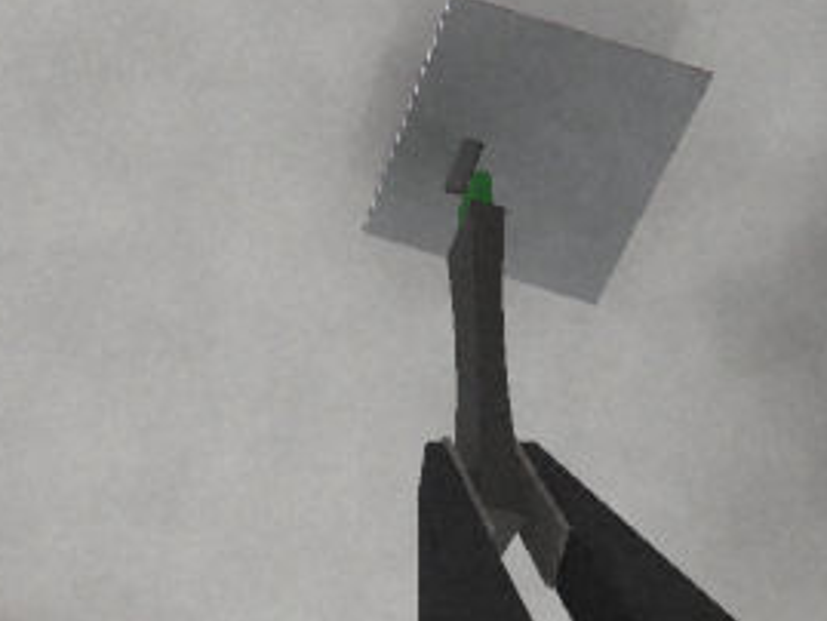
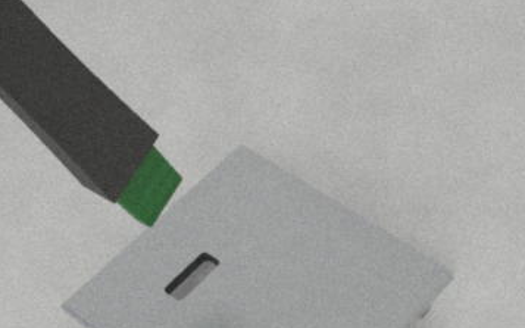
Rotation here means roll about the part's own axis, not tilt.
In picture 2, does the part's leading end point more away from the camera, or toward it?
Away
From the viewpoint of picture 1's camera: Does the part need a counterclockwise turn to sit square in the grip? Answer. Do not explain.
Yes
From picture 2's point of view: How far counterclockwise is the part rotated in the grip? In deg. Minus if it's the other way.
-8
